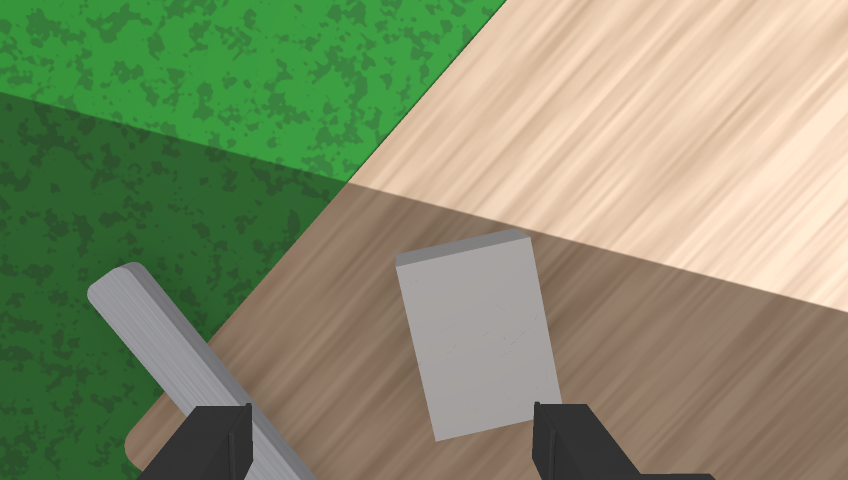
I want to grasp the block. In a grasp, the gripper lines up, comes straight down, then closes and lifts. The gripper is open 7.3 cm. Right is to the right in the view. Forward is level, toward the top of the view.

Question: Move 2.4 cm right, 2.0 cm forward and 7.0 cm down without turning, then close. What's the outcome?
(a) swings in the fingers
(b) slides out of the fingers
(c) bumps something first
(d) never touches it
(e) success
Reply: e

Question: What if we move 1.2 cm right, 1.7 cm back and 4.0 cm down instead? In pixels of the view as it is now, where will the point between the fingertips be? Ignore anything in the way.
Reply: (430, 420)

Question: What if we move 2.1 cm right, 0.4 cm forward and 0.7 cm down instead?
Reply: (470, 401)

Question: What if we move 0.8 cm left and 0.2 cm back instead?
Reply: (364, 438)
